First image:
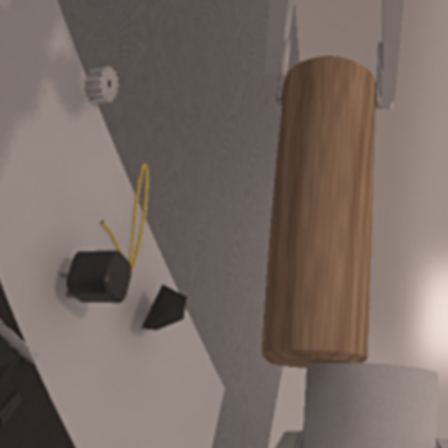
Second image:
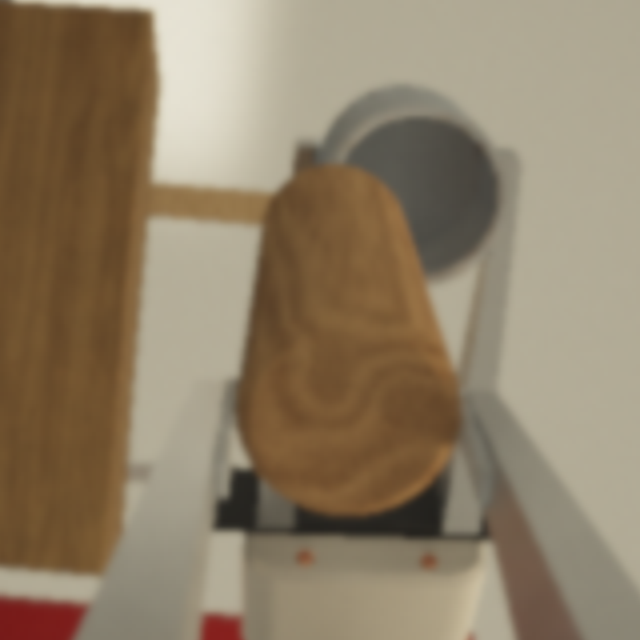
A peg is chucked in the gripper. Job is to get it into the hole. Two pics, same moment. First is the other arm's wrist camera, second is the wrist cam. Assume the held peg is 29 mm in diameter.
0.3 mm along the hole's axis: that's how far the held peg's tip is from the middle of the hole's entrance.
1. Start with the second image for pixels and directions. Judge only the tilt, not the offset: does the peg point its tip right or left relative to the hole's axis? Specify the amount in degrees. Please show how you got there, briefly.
Tip at (333, 232)
50 mm back along its center line: (340, 310)
If it were straight, that would be at (342, 310)
The difference has a component of 2.6 px left
At about 6.23 px/mm, that's 2.6 / 6.23 = 0.4 mm
Its rear end leans asin(0.4 / 50) = 0° that way
So: 0°
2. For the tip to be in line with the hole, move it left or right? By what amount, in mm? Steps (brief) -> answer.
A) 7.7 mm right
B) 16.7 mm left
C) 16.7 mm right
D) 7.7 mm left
Tip at (333, 232), hole at (416, 197)
Gap along the axis ≈ 0.3 mm
Pushed straight in, it lands at (333, 232)
Its miss has a component of 82.7 px left
Scale that way ≈ 4.96 px/mm
Offset = 82.7 / 4.96 = 16.7 mm
So: C
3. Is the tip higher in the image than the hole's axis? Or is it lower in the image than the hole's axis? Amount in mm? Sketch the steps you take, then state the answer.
Tip at (333, 232), hole at (416, 197)
Gap along the axis ≈ 0.3 mm
Pushed straight in, it lands at (333, 232)
Its miss has a component of 35.7 px down in the image
Scale that way ≈ 4.82 px/mm
Offset = 35.7 / 4.82 = 7.4 mm
So: Lower, 7.4 mm
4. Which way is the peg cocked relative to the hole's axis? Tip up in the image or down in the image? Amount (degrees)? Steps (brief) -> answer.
Tip at (333, 232)
50 mm back along its center line: (340, 310)
If it were straight, that would be at (342, 310)
The difference has a component of 0.1 px down in the image
At about 5.91 px/mm, that's 0.1 / 5.91 = 0.0 mm
Its rear end leans asin(0.0 / 50) = 0° that way
So: 0°
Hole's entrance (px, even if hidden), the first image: (372, 371)
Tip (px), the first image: (314, 364)
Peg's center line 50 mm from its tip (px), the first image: (323, 195)
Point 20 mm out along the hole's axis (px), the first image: (375, 303)
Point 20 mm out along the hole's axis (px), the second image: (427, 221)
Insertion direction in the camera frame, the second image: [0.01, -0.39, 0.92]
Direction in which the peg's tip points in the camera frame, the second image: [0.02, -0.39, 0.92]
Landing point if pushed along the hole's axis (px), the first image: (314, 365)
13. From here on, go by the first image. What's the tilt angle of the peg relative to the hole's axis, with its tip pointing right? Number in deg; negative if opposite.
0
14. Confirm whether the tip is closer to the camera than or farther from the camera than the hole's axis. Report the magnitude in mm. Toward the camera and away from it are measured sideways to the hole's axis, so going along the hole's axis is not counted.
Closer, 8.1 mm
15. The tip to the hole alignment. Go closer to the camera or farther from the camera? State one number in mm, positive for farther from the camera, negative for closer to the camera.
8.1
